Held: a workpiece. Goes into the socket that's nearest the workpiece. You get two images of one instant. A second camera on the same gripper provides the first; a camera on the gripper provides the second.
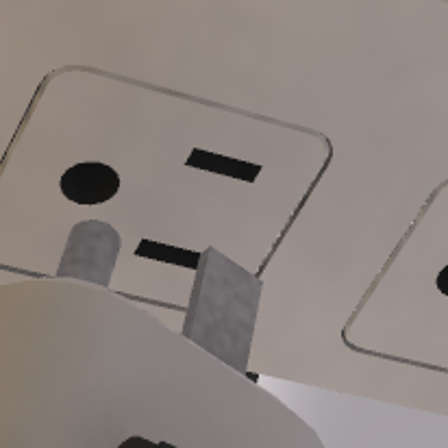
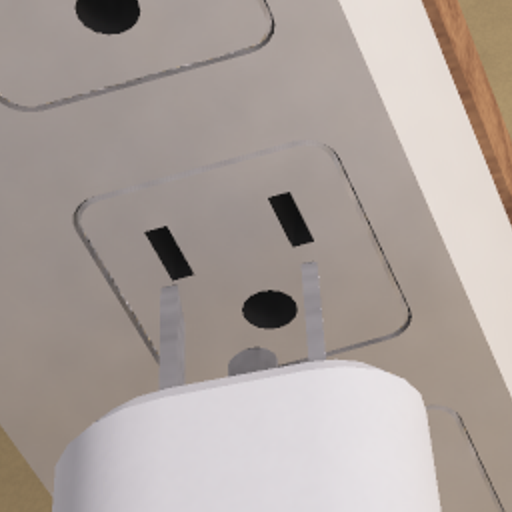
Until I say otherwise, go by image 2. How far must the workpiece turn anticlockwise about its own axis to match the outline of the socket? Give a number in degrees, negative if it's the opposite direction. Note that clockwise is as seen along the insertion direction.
16

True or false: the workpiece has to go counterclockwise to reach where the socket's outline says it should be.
True.

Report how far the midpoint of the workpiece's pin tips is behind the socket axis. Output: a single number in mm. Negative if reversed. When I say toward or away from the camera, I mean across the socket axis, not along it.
-0.8

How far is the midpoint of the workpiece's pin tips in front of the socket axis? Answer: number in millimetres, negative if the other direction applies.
0.8

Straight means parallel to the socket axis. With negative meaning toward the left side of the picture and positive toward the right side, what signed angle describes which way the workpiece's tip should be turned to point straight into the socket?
+9°

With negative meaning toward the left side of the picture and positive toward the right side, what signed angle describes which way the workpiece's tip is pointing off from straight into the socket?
-9°

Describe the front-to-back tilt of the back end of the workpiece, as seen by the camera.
Leaning away from the camera

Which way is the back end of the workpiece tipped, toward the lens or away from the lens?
Away from the lens

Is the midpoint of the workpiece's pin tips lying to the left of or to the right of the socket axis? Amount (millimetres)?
Right, 0.6 mm
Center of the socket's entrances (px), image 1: [147, 198]
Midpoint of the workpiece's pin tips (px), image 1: [146, 267]
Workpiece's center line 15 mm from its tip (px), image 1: [106, 414]
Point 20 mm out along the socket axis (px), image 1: [141, 379]
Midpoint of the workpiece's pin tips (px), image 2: [247, 323]
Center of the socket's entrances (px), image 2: [249, 271]
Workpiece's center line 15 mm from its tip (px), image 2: [253, 469]
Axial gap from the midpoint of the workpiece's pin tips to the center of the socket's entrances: 7.4 mm
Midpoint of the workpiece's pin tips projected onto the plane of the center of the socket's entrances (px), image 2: [256, 266]
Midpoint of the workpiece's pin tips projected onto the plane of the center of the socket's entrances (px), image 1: [148, 205]
